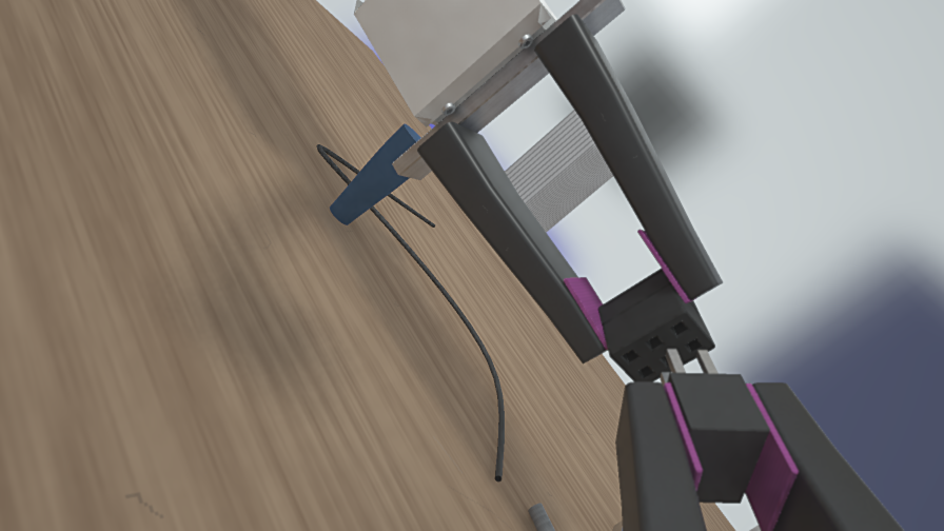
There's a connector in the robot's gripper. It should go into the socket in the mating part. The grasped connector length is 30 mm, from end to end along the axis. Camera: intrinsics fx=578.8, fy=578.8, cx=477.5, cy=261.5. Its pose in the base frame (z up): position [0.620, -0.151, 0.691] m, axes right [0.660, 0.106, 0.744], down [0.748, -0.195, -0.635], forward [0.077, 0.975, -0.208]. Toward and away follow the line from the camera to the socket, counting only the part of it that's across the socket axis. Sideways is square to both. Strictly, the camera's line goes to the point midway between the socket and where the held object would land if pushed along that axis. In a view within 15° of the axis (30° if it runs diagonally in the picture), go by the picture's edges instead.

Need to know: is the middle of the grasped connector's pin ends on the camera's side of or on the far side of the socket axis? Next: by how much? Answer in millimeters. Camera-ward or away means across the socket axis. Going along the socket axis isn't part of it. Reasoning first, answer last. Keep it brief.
Tip at [680, 376], socket at [662, 351]
Gap along the axis ≈ 11.7 mm
Pushed straight in, it lands at [669, 347]
Its miss has a component of 2.1 px towards the camera
Scale that way ≈ 2.61 px/mm
Offset = 2.1 / 2.61 = 0.8 mm
=> 0.8 mm to the camera's side
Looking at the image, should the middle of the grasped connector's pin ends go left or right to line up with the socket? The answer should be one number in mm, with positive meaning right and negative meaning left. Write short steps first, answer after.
Tip at [680, 376], socket at [662, 351]
Gap along the axis ≈ 11.7 mm
Pushed straight in, it lands at [669, 347]
Its miss has a component of 7.8 px right
Scale that way ≈ 3.6 px/mm
Offset = 7.8 / 3.6 = 2.2 mm
=> -2.2
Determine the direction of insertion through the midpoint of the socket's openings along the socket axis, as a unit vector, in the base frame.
[-0.32, 0.93, 0.18]
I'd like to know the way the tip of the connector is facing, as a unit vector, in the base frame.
[-0.31, 0.93, 0.17]
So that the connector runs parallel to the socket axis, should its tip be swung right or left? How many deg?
1° right
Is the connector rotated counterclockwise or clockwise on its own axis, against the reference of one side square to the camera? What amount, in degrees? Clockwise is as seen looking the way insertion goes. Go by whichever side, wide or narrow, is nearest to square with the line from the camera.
27° clockwise
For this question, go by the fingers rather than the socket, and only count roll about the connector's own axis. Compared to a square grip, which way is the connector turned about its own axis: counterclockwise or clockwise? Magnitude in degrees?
2° clockwise
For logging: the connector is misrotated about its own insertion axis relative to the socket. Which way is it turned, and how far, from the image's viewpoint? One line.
counterclockwise 48 degrees
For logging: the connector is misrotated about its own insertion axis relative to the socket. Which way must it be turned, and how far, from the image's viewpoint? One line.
clockwise 48 degrees
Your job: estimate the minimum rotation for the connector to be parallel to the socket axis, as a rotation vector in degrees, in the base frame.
[1, 0, 0]
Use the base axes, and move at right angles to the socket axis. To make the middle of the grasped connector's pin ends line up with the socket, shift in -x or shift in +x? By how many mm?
0.0 mm
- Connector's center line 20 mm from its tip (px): [703, 433]
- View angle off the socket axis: 43°
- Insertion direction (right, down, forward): [0.03, -0.53, 0.84]
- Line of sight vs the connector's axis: 45°
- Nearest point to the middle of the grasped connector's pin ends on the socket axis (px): [672, 380]
